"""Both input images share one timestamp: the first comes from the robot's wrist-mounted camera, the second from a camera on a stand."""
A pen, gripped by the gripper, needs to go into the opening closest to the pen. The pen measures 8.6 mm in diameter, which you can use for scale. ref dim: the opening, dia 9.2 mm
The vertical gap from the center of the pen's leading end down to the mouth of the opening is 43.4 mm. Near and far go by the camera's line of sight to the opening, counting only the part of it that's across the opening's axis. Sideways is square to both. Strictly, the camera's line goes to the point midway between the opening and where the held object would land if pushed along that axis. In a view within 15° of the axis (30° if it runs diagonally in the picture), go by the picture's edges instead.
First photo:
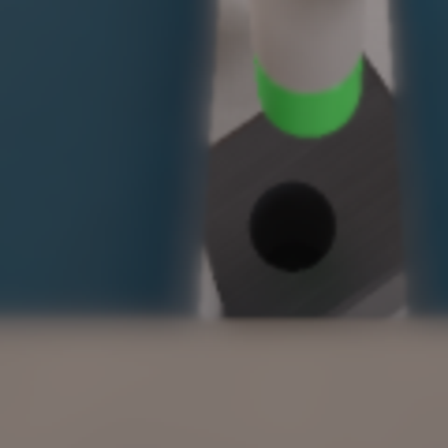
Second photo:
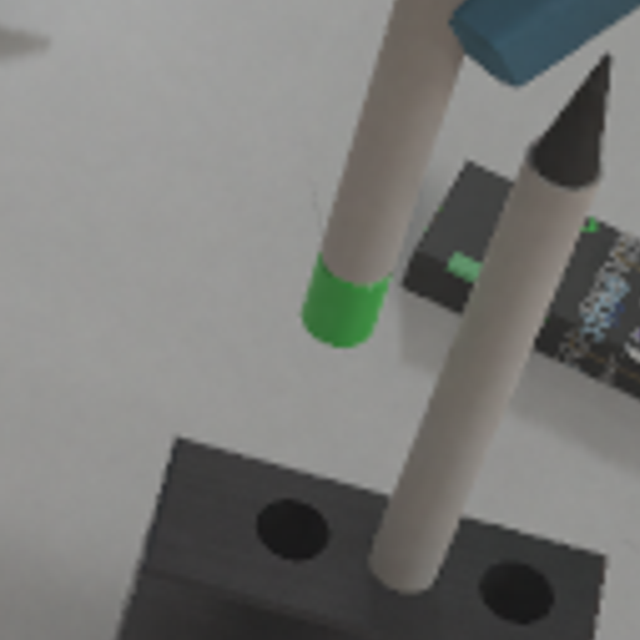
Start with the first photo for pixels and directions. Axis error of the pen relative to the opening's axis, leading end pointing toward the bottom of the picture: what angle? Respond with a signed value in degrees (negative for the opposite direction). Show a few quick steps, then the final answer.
Leading end at (308, 88)
10 mm back along its center line: (308, 51)
If it were straight, that would be at (308, 57)
The difference has a component of 5.9 px toward the top of the picture
At about 12.63 px/mm, that's 5.9 / 12.63 = 0.5 mm
Its tail end leans asin(0.5 / 10) = 3° that way, so its leading end points toward the bottom of the picture
So: 3
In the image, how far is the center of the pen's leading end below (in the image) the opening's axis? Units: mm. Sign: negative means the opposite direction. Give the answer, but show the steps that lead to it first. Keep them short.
Leading end at (308, 88), opening at (292, 226)
Gap along the axis ≈ 43.4 mm
Pushed straight in, it lands at (308, 189)
Its miss has a component of 36.5 px toward the top of the picture
Scale that way ≈ 9.8 px/mm
Offset = 36.5 / 9.8 = 3.7 mm
So: -3.7
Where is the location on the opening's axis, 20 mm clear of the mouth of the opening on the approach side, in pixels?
(290, 189)
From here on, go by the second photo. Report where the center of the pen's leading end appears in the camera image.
(336, 322)
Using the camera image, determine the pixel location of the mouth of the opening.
(292, 530)
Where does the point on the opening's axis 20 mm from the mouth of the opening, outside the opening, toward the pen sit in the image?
(326, 435)
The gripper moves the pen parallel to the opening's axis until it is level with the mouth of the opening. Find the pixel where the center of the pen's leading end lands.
(262, 536)
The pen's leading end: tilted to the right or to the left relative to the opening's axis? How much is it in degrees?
1° right
